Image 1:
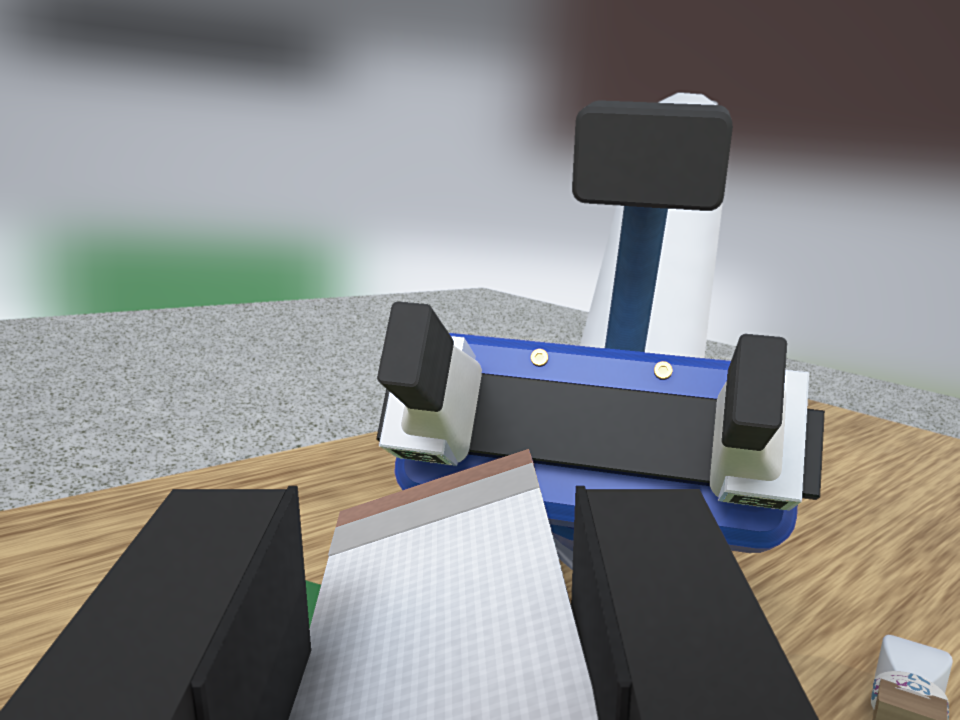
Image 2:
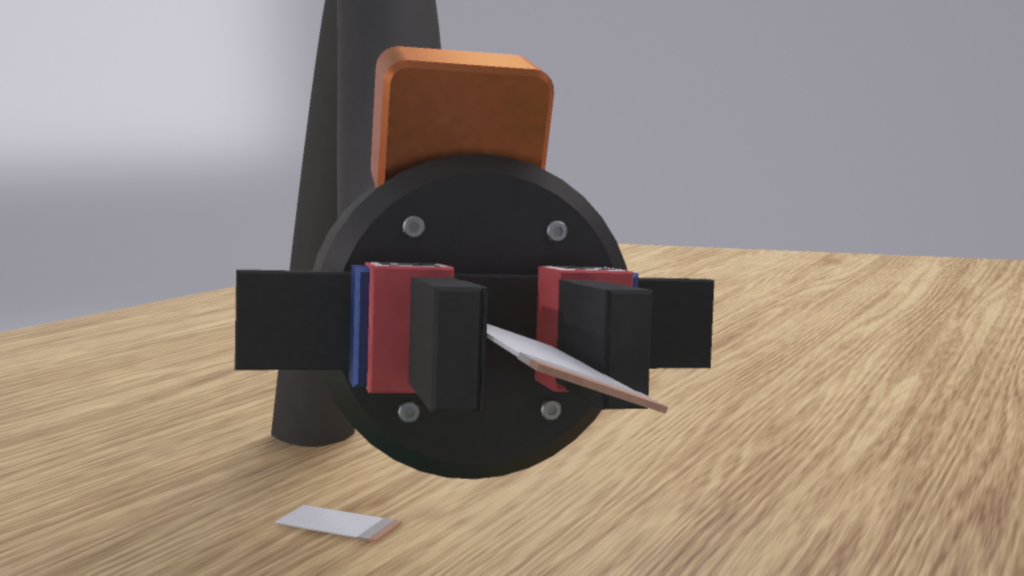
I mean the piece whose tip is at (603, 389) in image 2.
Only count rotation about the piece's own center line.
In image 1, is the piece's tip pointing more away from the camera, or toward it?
Away

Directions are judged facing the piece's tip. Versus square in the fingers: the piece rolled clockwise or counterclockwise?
Clockwise
